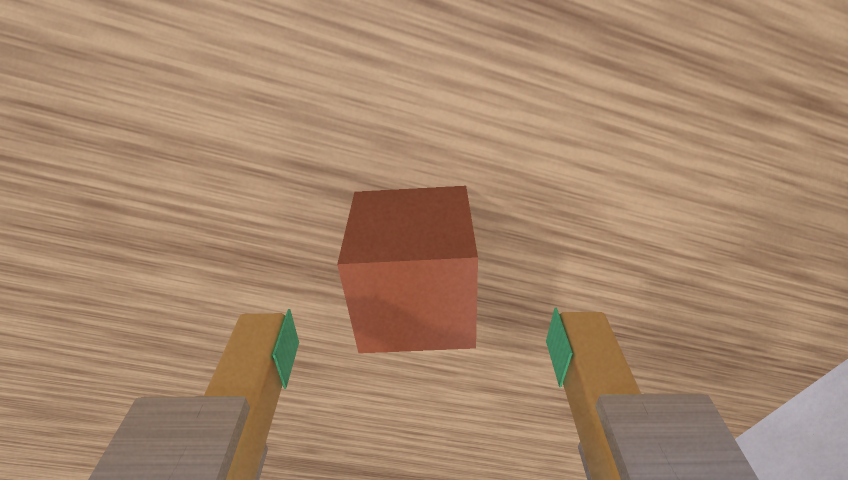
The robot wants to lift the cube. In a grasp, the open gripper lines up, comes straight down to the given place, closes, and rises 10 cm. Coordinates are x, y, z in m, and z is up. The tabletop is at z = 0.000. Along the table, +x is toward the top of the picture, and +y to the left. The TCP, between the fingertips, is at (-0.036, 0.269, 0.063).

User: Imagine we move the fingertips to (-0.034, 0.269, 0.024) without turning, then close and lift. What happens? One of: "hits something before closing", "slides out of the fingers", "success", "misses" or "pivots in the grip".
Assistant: success

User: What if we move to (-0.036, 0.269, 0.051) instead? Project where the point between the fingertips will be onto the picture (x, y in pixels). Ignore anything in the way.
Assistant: (422, 295)

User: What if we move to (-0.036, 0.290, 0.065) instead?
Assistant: (345, 331)
